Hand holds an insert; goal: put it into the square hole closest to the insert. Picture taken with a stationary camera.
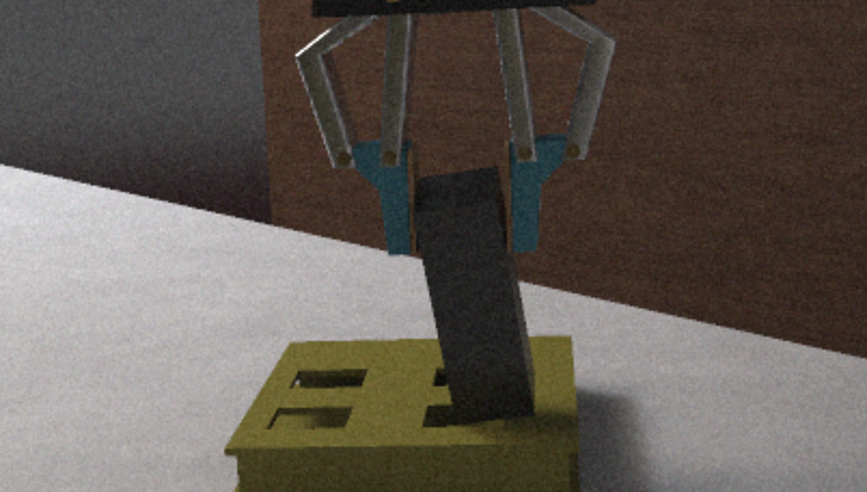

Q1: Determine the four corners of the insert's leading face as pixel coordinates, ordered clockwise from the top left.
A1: (459, 383), (535, 374), (534, 415), (456, 424)
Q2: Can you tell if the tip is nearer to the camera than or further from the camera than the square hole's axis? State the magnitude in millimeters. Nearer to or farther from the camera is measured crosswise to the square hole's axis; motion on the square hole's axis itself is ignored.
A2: Can't tell exactly from this view: somewhere between 8.0 mm nearer and 4.0 mm further. I'd look again from closer, or from another side.
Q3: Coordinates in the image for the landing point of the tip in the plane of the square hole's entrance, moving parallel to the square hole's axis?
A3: (496, 414)
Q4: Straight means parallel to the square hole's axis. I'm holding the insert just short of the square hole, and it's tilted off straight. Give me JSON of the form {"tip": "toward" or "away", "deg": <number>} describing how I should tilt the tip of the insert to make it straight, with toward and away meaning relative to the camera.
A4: {"tip": "toward", "deg": 16}
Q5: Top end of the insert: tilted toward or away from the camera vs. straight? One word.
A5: toward
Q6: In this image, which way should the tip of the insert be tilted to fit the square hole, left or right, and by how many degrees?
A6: Left, 8 degrees
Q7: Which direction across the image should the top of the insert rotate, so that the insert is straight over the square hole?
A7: Right
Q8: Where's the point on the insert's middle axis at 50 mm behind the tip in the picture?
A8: (471, 272)
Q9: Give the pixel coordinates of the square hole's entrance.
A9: (464, 415)
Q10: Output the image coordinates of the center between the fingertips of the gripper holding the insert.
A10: (463, 248)
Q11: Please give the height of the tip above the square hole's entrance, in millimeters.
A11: 5.5 mm
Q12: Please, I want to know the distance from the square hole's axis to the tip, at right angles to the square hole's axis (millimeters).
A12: 11.2 mm
